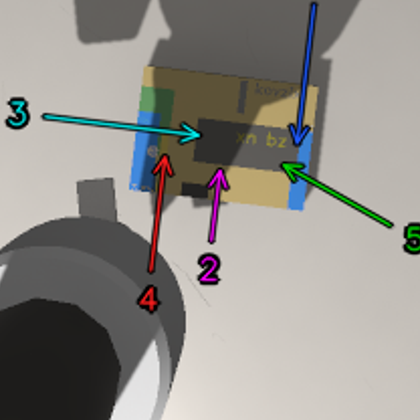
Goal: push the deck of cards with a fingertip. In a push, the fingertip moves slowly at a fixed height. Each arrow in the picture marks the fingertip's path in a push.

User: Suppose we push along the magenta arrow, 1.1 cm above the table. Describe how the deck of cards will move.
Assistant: It slides along with almost no turn.
